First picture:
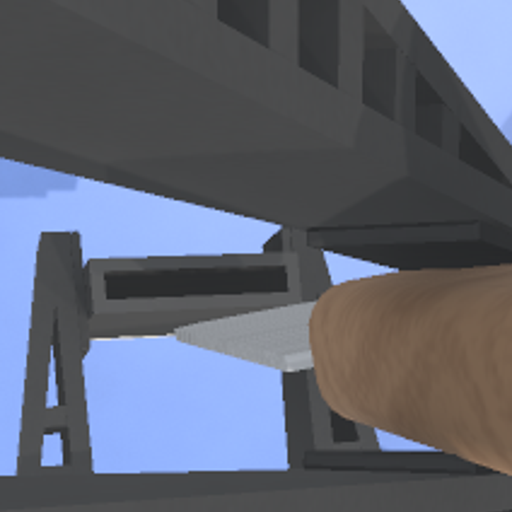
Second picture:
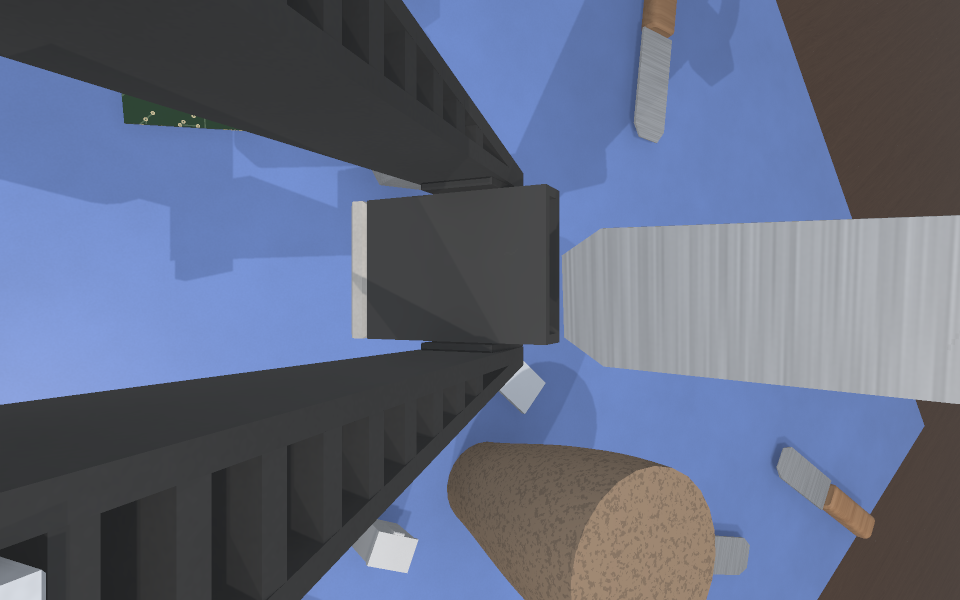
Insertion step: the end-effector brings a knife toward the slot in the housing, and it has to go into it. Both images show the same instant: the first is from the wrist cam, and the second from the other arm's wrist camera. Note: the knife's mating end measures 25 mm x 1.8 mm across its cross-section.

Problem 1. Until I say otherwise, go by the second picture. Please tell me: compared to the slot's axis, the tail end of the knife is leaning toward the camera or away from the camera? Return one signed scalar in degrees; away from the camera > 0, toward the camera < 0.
-8
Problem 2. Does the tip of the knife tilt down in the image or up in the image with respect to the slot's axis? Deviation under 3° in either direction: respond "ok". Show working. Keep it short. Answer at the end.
Tip at [563, 296]
50 mm back along its center line: [888, 307]
If it were straight, that would be at [883, 295]
The difference has a component of 10.4 px down in the image
At about 6.88 px/mm, that's 10.4 / 6.88 = 1.5 mm
Its tail end leans asin(1.5 / 50) = 2° that way, so its tip points up in the image
=> ok
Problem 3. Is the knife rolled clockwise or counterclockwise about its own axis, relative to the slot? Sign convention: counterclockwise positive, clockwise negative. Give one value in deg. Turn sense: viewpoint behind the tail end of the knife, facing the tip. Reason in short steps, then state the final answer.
Across its tip, its midline runs from [562, 255] to [565, 336]
Matched to the slot, that would run from [565, 255] to [562, 337]
So it's rolled about 8° counterclockwise
=> 8
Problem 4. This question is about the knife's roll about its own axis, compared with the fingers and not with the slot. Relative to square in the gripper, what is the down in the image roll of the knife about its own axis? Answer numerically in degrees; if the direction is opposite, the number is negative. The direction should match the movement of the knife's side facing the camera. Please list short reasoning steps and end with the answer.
Across its tip, its midline runs from [562, 255] to [565, 336]
Square in the fingers, that would run from [567, 255] to [560, 337]
So it's rolled about 13° down in the image
=> 13
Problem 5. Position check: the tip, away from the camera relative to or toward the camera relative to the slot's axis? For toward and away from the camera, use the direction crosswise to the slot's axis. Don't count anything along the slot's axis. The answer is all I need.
toward
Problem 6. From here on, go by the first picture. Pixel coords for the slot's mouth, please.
[198, 281]
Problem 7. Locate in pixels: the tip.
[247, 316]
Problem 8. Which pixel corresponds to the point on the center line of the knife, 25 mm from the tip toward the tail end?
[290, 323]
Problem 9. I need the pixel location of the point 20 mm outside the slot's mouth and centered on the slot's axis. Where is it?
[219, 263]
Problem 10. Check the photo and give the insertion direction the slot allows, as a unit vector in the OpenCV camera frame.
[-0.35, -0.01, 0.94]
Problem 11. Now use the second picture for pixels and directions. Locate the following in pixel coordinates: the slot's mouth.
[552, 265]
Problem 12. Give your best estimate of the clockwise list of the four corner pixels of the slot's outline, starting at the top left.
[549, 195], [556, 198], [556, 333], [549, 334]
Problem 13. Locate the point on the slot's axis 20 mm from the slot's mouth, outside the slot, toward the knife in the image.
[655, 262]
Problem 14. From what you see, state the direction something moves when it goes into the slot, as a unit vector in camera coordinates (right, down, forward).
[-0.90, 0.00, 0.44]
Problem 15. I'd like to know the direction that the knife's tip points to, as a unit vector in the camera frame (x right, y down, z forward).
[-0.83, -0.04, 0.56]
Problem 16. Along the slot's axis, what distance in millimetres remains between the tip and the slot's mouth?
4.2 mm
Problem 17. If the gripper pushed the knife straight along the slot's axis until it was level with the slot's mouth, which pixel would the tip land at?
[542, 296]
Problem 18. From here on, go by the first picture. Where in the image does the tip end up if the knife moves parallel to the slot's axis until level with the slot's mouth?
[242, 319]
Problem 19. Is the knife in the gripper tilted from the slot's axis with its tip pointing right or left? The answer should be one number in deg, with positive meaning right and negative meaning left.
-3
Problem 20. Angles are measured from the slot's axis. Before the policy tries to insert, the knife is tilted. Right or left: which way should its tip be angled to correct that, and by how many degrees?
Right, 3 degrees
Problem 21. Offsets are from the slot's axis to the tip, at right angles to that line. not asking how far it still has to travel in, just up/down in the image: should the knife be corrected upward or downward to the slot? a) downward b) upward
b
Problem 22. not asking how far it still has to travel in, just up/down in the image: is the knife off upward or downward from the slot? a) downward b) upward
a
